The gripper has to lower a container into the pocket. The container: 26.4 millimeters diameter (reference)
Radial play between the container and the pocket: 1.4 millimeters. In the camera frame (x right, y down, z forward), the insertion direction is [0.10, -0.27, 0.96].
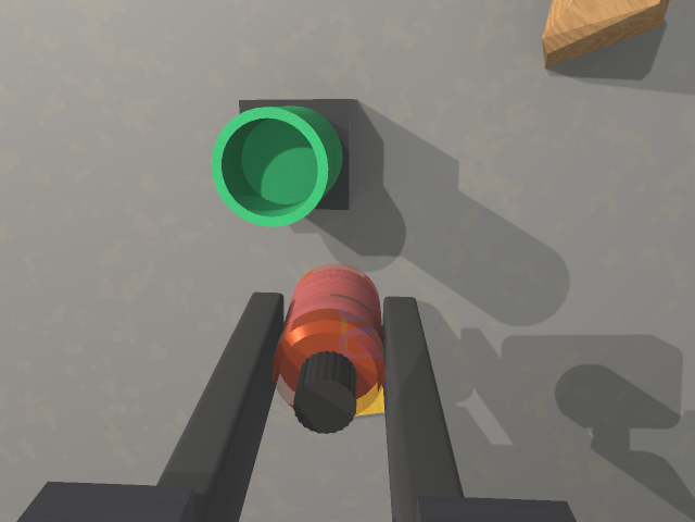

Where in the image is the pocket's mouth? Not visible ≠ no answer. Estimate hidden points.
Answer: (269, 168)
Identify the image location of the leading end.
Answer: (336, 302)
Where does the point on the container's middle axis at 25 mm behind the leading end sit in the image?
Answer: (332, 340)
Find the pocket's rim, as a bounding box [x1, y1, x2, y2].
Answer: [221, 118, 317, 216]
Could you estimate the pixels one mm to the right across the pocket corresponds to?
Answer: 3.3
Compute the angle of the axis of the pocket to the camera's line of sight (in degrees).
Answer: 15
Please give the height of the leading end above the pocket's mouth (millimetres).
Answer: 5
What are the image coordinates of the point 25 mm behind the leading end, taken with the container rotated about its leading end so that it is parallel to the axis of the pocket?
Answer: (325, 336)
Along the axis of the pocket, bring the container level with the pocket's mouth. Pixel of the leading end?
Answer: (338, 296)
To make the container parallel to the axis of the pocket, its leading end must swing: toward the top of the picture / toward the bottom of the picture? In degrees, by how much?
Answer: 3 deg down
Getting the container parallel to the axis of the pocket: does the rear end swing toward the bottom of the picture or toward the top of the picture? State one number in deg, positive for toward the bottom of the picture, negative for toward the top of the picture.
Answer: -3
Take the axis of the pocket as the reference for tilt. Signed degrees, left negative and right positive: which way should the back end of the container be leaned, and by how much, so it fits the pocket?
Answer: -4°
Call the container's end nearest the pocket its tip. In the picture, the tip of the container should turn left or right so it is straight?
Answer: right
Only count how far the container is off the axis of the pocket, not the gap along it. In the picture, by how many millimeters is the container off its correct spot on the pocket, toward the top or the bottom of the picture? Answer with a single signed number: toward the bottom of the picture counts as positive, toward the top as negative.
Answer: +40 mm
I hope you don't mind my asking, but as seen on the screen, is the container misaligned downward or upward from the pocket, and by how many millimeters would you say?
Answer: Downward, 40 mm
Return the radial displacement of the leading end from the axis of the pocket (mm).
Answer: 45
